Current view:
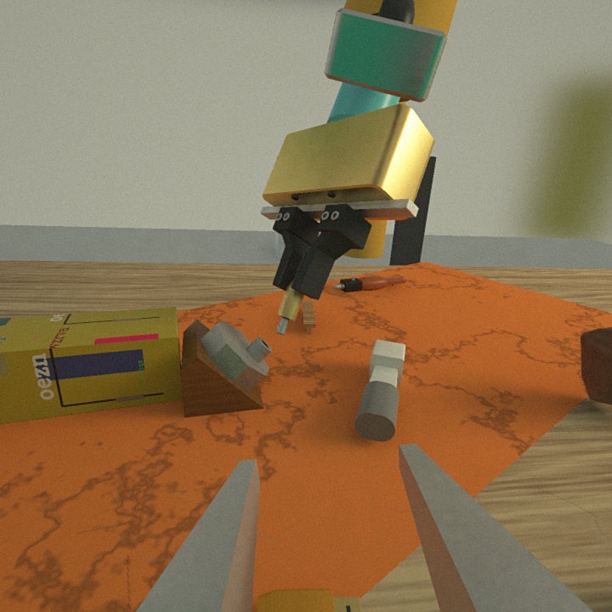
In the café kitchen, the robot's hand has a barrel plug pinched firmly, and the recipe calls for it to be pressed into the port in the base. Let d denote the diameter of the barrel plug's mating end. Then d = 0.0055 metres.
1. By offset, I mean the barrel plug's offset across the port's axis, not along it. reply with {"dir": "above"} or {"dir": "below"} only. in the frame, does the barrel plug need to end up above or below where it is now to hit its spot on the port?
{"dir": "above"}
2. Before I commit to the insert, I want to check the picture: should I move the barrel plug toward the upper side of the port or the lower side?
Move it toward the upper side in the picture.
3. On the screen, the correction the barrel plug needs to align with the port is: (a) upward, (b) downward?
(a) upward
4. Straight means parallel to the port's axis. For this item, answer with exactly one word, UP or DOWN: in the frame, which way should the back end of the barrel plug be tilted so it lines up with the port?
DOWN
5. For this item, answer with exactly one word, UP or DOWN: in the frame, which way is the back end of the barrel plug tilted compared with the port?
UP
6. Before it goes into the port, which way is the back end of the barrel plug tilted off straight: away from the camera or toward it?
The back end is tilted 12° away from the camera.
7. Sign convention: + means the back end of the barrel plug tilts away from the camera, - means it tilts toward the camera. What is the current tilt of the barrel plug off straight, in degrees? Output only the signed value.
+12
